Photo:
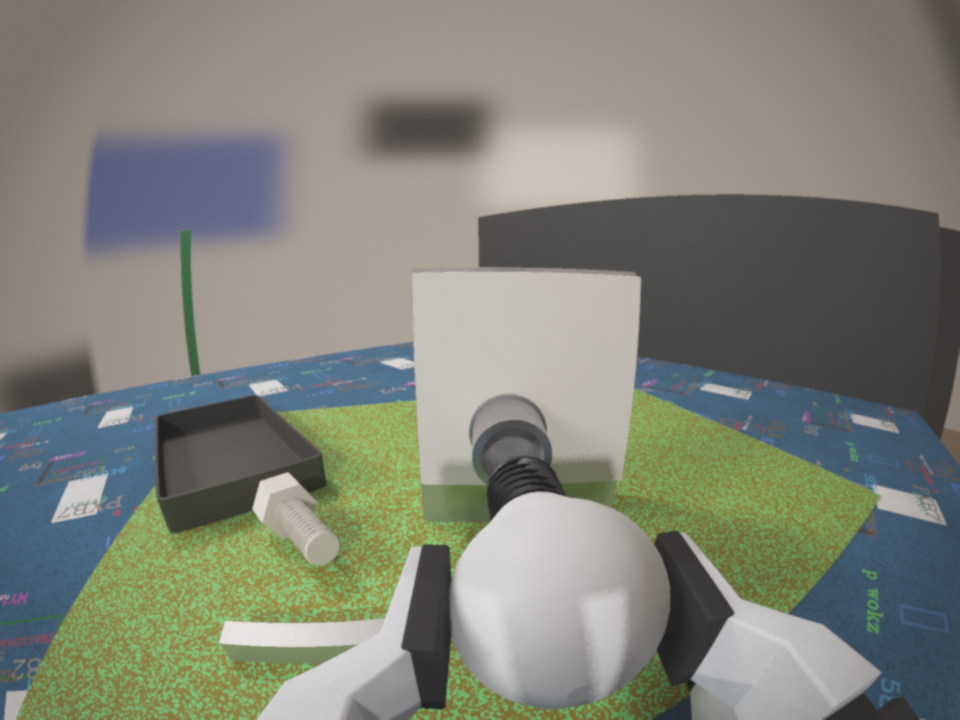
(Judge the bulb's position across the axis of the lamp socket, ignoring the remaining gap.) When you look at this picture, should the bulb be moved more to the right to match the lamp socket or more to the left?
left
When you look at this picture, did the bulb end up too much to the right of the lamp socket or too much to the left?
right
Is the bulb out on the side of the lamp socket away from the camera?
No
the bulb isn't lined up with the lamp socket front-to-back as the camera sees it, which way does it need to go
back, away from the camera
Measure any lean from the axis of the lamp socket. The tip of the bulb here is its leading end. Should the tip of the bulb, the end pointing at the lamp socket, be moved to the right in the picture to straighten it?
Yes
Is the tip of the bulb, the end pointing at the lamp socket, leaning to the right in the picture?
No
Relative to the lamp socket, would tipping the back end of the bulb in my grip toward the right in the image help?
No
